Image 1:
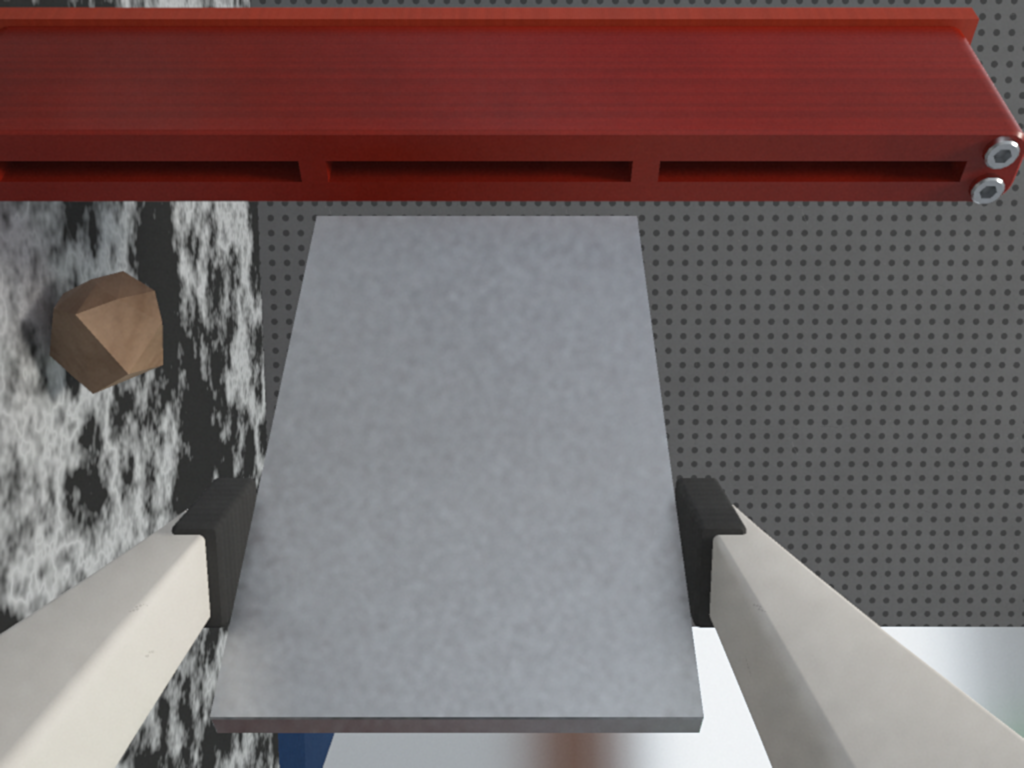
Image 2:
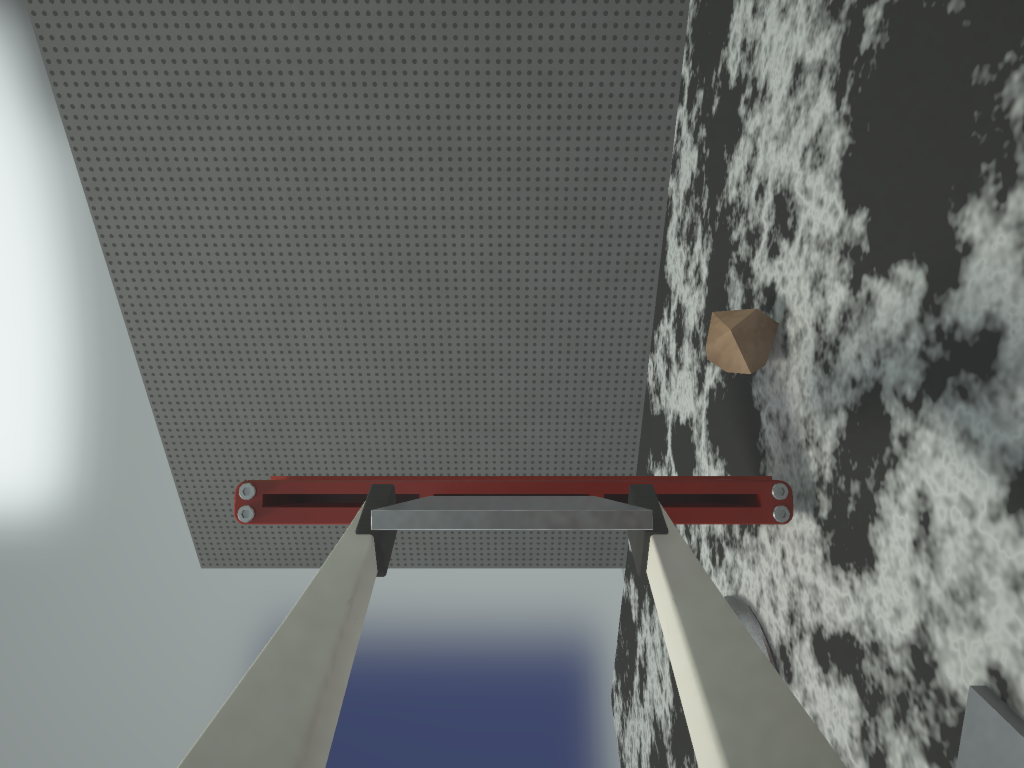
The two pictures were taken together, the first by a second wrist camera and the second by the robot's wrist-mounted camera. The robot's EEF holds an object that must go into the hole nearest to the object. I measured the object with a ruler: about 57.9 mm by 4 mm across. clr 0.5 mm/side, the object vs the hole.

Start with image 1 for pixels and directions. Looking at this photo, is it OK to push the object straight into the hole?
Yes. It's lined up and straight, so push it straight in.
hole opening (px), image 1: (479, 171)
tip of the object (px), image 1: (477, 224)
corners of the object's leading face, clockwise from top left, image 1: (316, 215), (636, 215), (635, 232), (319, 232)
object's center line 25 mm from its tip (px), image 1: (473, 317)
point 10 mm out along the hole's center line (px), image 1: (478, 202)
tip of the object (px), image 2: (512, 501)
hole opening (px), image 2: (511, 500)
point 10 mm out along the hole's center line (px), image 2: (511, 501)
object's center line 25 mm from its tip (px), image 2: (512, 504)
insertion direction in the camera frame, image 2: [0.00, 0.14, 0.99]
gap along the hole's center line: 16.2 mm
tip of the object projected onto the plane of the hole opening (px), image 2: (512, 500)
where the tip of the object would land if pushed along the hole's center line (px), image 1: (479, 172)
